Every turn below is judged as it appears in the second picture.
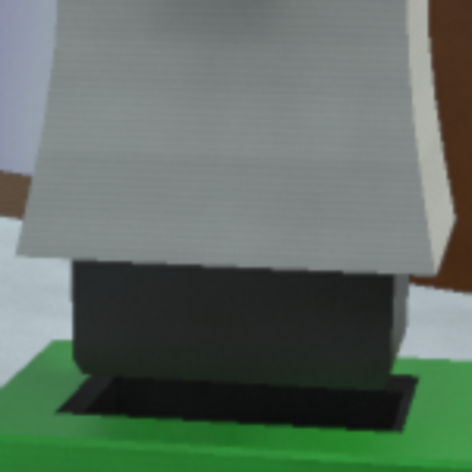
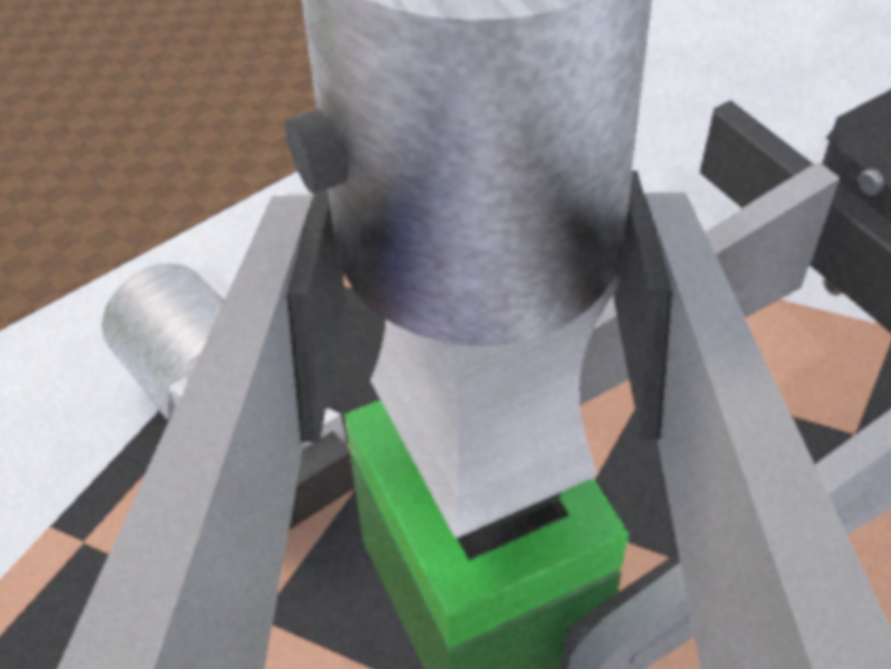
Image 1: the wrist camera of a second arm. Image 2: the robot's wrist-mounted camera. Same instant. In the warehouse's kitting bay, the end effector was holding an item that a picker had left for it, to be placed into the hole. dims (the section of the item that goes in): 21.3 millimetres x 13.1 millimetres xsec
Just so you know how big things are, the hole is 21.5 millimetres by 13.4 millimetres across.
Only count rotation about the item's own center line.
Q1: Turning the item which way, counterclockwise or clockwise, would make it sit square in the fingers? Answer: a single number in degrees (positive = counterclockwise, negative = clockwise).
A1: -26.0

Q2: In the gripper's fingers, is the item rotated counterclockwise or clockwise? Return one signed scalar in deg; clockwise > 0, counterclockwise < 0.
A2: -26.0

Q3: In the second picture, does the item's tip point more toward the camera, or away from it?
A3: Away
